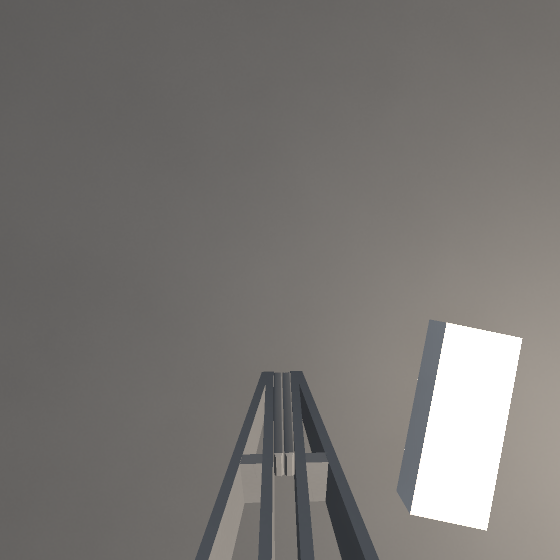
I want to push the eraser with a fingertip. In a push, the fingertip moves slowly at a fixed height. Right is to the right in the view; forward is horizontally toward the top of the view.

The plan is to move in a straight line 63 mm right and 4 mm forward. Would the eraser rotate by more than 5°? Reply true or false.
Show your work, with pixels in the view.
The push goes from (282, 381) to (514, 365).
In the view, it goes mostly right.
The center of mass is at (456, 418).
The push's line passes above the center of mass.
Pushing right, above the center of mass, turns it clockwise.
Answer: true
